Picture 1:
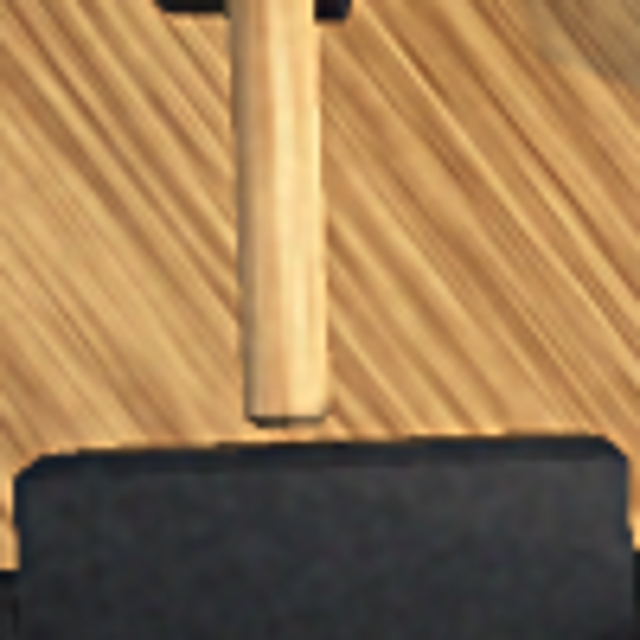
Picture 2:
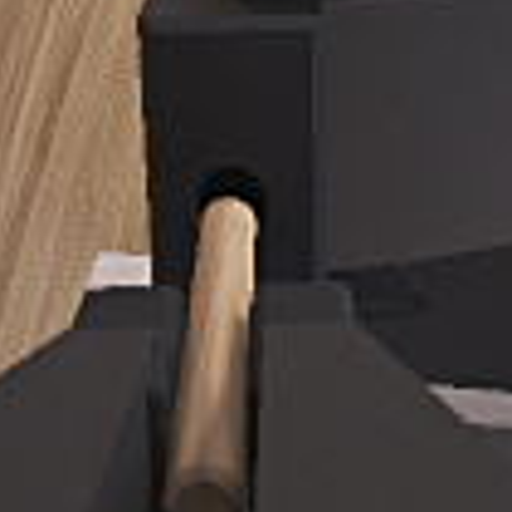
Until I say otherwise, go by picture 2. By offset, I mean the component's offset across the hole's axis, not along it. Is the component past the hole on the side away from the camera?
Yes
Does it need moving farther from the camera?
No.
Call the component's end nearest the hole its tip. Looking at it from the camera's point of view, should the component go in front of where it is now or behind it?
front
